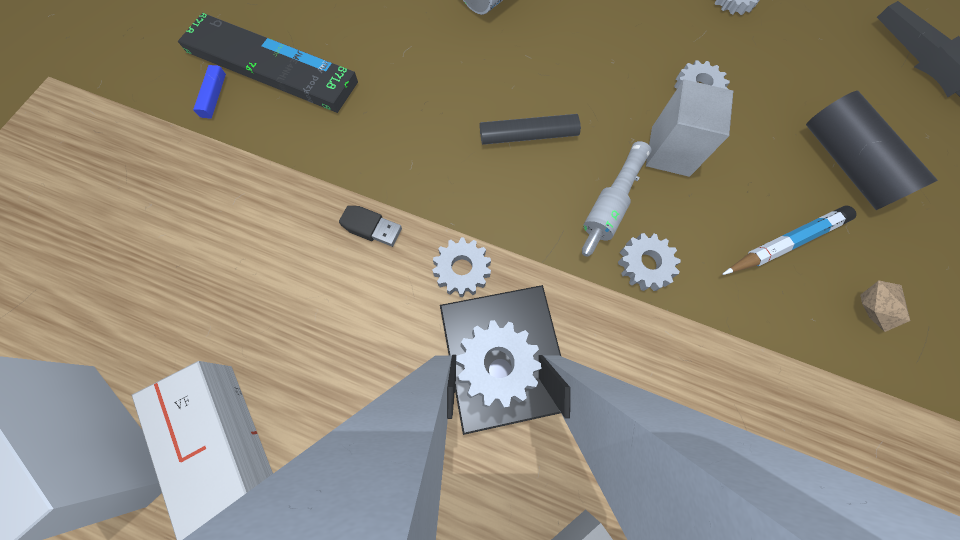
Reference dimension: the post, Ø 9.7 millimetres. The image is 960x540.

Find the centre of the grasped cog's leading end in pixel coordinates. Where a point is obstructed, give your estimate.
(496, 365)
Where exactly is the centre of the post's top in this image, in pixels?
(500, 370)
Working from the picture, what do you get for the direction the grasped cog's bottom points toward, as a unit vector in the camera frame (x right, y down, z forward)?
[-0.09, 0.37, 0.92]
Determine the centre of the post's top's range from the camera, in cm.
18.6 cm
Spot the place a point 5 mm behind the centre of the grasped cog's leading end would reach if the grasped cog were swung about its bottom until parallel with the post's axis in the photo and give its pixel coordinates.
(497, 364)
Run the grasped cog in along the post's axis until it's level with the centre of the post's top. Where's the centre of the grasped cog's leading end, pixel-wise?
(493, 370)
